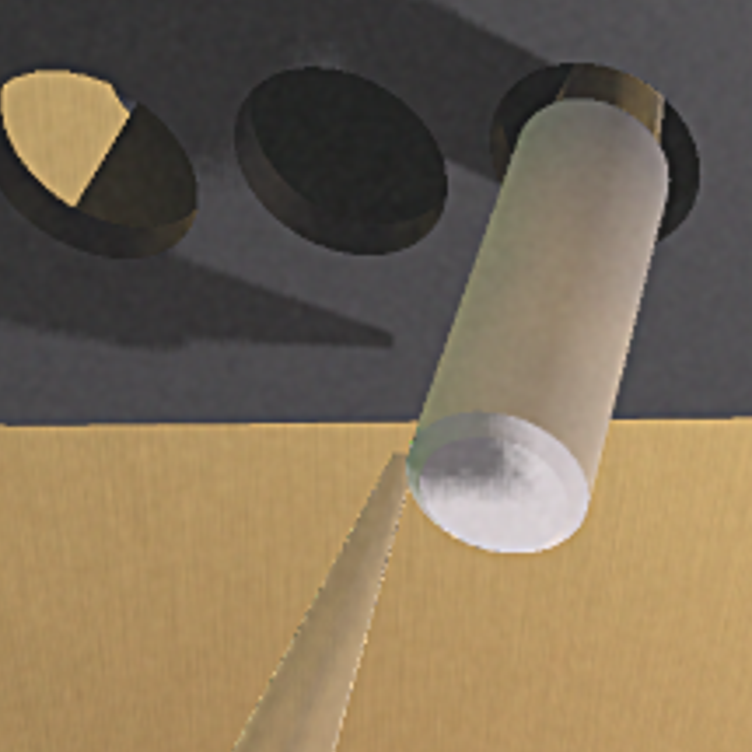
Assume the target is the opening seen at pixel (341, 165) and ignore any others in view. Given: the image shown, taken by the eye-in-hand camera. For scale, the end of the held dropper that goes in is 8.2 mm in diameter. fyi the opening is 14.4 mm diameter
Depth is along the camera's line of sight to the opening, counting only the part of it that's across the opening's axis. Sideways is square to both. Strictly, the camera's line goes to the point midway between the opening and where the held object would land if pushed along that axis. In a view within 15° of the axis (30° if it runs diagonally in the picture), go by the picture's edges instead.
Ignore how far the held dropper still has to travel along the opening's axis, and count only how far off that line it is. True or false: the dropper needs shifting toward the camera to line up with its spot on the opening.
True

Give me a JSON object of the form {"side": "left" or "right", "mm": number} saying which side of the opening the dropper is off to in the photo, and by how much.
{"side": "right", "mm": 10.9}

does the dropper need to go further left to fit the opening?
yes

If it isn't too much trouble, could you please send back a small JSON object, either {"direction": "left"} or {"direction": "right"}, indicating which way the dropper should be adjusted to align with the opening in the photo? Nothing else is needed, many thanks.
{"direction": "left"}

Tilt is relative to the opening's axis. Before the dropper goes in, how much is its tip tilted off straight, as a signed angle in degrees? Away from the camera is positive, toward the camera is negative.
-6°
